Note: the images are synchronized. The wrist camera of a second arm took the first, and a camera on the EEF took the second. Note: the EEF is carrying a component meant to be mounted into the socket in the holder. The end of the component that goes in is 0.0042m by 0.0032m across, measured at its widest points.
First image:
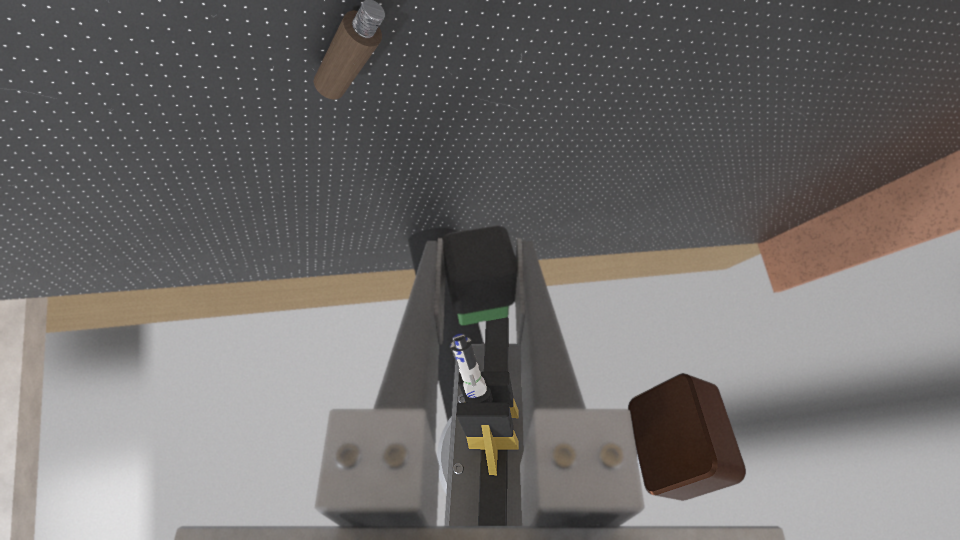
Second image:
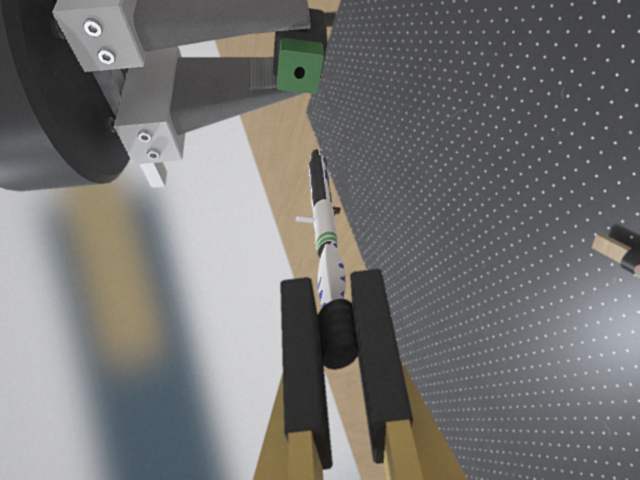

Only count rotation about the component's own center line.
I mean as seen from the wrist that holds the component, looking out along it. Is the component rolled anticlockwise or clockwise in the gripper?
Clockwise

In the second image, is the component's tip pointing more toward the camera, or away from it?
Away
